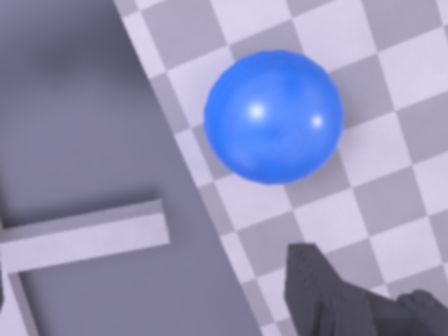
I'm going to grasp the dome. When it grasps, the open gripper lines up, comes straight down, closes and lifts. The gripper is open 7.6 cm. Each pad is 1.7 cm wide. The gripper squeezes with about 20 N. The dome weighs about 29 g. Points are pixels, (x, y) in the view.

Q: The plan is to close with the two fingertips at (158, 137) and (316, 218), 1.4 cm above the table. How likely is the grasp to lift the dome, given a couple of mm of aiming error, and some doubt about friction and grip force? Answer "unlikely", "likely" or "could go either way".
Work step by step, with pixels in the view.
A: Way in: clear.
The fingers overlap it by 0.9 cm from their tips.
They meet a corner or a slope.
That's too steep for friction to hold.
Answer: unlikely
